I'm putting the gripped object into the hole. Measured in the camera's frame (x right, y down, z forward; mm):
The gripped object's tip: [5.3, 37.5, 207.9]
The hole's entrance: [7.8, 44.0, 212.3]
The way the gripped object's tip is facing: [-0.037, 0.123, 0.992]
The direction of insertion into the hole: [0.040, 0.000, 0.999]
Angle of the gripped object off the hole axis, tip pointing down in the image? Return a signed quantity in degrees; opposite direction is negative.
7.1

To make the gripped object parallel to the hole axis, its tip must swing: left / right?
Right

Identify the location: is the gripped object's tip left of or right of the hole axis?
Left

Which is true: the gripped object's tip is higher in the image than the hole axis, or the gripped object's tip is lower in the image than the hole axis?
Higher
